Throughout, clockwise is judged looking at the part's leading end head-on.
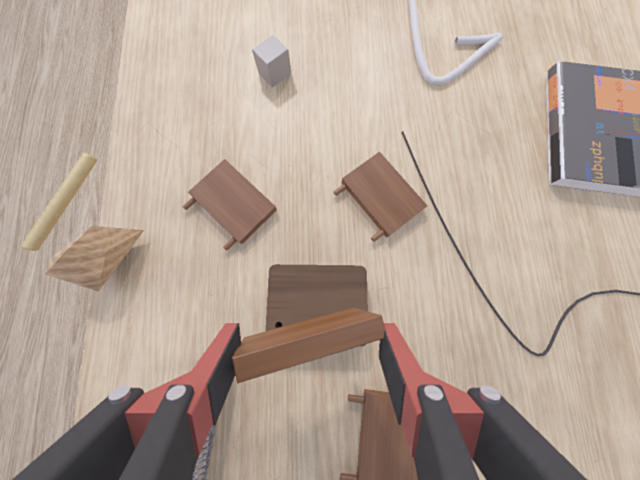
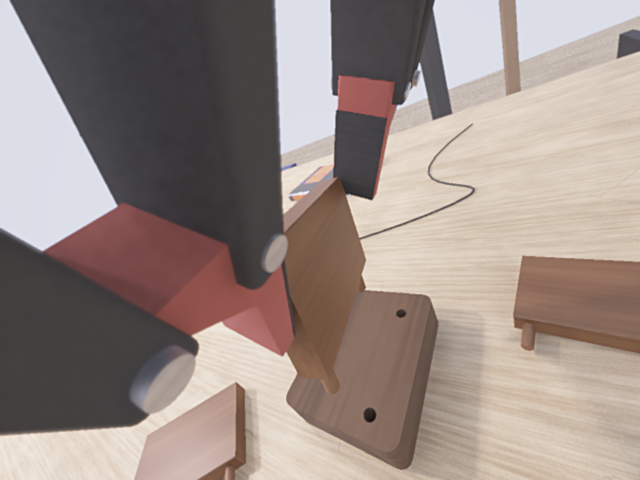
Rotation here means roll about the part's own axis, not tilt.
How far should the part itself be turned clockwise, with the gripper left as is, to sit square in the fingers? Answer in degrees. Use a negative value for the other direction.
-13
